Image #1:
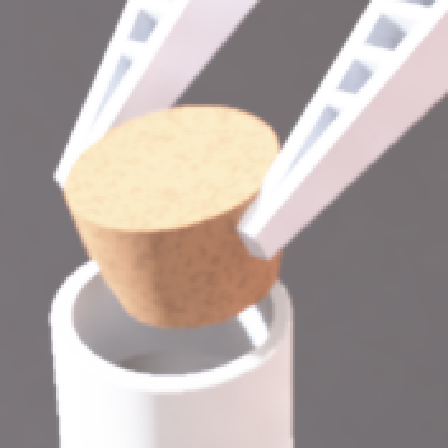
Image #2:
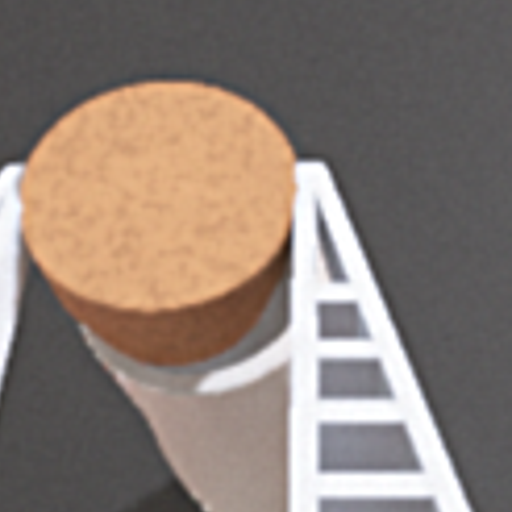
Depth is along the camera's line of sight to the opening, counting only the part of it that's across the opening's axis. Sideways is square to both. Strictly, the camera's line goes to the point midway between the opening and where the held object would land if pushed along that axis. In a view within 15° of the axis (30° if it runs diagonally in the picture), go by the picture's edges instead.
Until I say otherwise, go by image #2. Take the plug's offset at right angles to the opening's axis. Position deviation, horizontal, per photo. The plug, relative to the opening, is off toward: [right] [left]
Left
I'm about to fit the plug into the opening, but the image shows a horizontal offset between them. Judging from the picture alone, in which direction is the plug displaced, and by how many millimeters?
Left, 4.3 mm.
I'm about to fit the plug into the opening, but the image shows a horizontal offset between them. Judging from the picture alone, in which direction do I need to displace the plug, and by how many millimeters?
Right, 4.3 mm.
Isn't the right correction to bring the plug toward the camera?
No
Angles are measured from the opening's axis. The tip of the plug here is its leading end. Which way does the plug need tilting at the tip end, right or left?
Right
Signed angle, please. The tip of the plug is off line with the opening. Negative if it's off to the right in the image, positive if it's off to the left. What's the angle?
11°
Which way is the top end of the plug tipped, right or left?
It's tipped right.
